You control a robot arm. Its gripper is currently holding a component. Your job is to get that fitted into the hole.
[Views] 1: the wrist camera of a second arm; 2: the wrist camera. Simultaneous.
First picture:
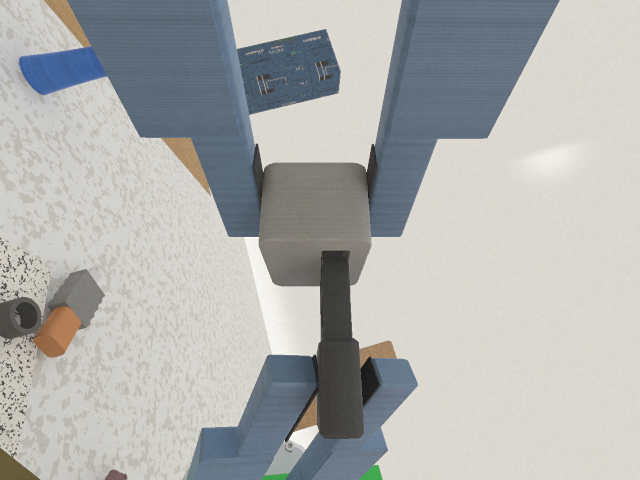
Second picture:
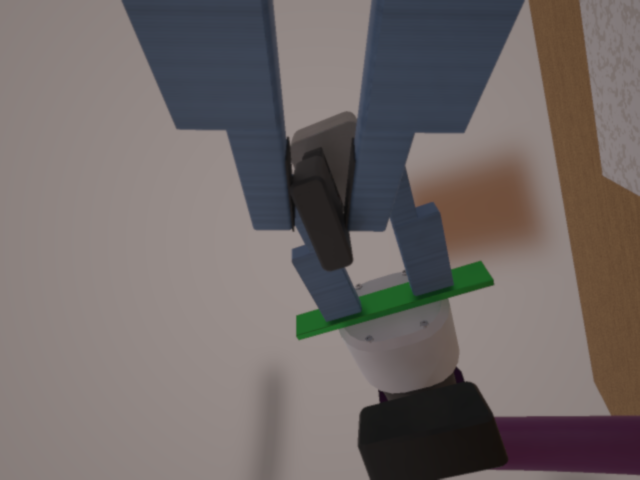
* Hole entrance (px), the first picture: [333, 267]
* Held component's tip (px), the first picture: [332, 271]
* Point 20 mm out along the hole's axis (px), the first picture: [335, 330]
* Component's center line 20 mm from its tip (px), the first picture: [334, 332]
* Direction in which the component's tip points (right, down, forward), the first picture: [-0.01, -0.91, 0.41]
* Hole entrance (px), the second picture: [325, 185]
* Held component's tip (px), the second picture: [323, 178]
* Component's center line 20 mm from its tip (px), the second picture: [323, 195]
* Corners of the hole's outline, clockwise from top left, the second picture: [303, 157], [322, 149], [345, 211], [328, 217]
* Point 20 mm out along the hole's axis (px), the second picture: [326, 202]
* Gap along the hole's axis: 0.2 mm
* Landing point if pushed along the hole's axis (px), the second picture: [323, 178]
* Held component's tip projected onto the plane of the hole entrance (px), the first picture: [332, 270]
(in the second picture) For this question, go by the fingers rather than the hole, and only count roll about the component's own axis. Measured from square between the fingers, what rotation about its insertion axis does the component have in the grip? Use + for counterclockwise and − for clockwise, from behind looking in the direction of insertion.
21°
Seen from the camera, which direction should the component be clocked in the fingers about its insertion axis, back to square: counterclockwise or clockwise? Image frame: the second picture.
clockwise
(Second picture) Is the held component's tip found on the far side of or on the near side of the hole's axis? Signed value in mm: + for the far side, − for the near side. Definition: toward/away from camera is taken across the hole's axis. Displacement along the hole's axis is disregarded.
-3.1
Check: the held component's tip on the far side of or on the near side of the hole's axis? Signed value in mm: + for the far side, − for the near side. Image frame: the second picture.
-3.1
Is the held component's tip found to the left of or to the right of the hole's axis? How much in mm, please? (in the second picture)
0.9 mm left
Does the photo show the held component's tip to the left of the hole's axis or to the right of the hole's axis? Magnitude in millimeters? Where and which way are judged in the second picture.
0.9 mm left
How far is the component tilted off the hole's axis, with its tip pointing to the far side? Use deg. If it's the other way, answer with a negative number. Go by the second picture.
0
